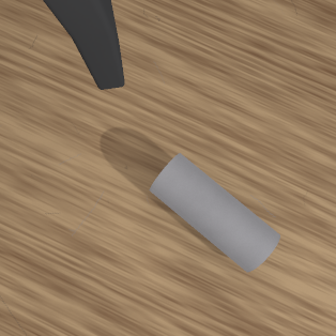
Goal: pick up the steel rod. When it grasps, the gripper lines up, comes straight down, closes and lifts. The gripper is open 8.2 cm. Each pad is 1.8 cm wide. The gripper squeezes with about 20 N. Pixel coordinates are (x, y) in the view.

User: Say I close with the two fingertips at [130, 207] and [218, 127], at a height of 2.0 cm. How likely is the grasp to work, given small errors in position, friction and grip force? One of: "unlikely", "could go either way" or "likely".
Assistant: could go either way
